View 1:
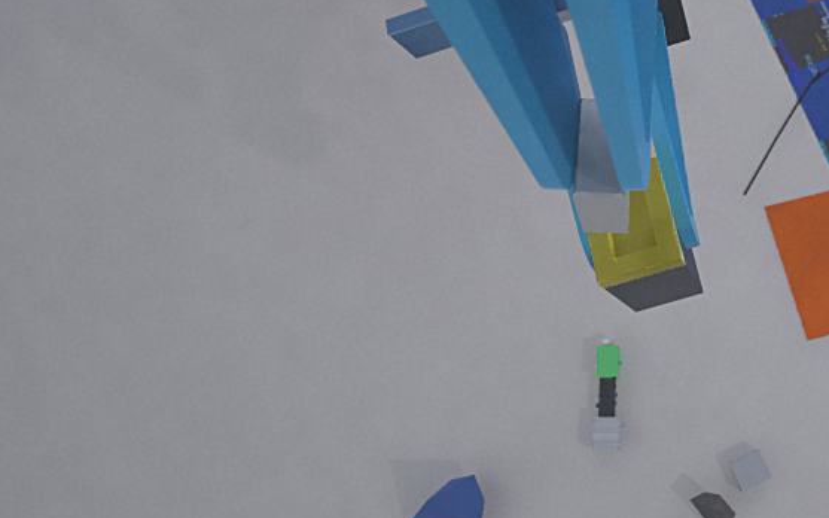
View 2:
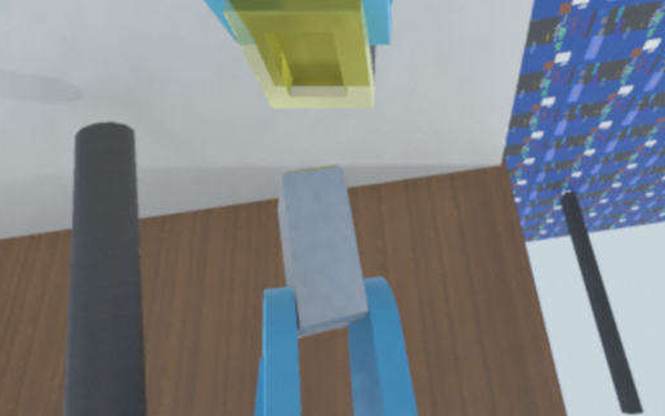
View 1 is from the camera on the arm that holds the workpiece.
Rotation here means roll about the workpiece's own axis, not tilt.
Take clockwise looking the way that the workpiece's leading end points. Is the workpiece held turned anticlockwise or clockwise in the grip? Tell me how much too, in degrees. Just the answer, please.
anticlockwise, 1 degree
